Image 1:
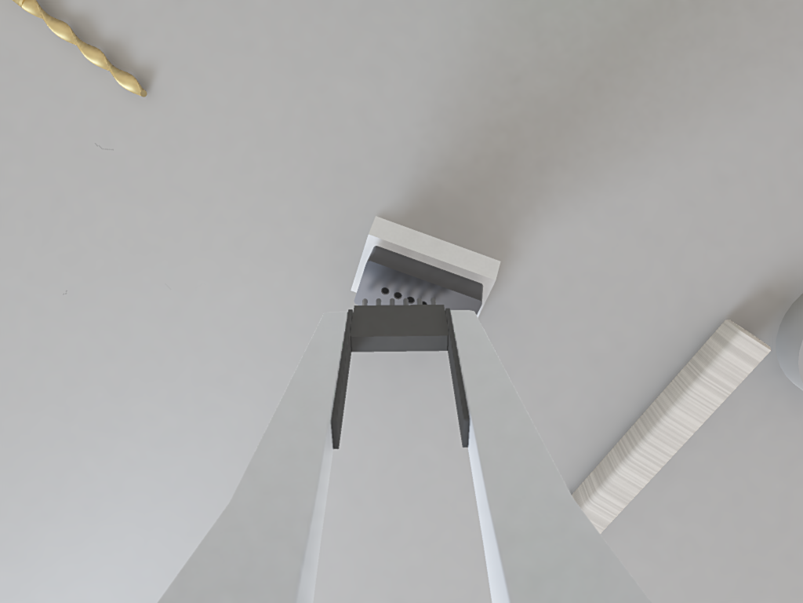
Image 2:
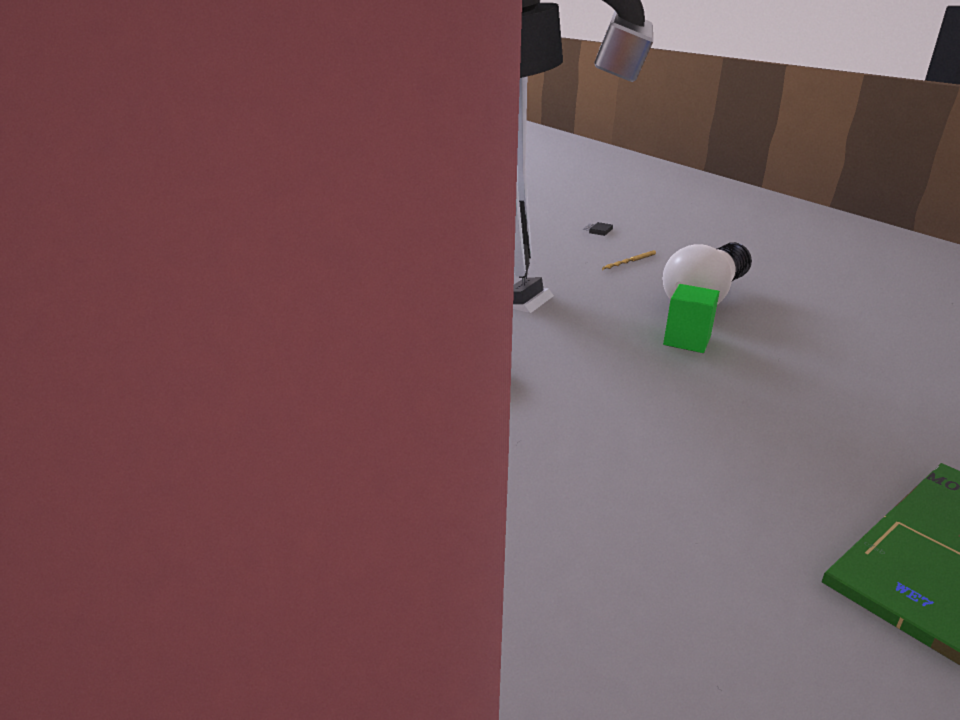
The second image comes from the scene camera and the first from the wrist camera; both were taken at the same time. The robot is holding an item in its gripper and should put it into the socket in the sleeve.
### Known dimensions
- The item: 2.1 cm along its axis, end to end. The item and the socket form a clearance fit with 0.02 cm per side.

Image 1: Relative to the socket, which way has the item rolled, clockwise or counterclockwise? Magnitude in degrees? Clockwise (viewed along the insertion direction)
18° counterclockwise

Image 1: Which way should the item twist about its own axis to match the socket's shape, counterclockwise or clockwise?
Clockwise

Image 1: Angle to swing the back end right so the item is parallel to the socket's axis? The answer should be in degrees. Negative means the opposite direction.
-8

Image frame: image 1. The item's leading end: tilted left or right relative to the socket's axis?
Left

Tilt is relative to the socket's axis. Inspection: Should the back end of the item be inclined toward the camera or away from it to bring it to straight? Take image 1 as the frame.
The back end should be inclined 6° away from the camera.

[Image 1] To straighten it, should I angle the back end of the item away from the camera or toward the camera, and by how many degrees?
Away from the camera, 6 degrees

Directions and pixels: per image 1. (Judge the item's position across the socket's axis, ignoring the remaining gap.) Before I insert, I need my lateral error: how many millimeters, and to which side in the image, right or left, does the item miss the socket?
5 mm, left

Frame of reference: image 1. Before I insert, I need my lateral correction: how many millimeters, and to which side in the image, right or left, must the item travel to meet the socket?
5 mm, right
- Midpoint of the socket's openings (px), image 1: (416, 302)
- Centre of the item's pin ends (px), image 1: (399, 300)
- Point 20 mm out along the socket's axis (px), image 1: (405, 346)
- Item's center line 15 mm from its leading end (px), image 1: (399, 329)
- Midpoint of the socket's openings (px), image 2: (523, 284)
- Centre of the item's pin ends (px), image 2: (525, 279)
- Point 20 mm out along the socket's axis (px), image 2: (518, 255)
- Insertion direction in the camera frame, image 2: [0.17, 0.92, 0.35]
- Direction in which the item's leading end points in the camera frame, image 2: [0.15, 0.85, 0.51]
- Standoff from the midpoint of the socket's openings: 2 mm
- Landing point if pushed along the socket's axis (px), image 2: (526, 282)
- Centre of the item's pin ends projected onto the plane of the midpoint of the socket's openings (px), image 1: (400, 297)
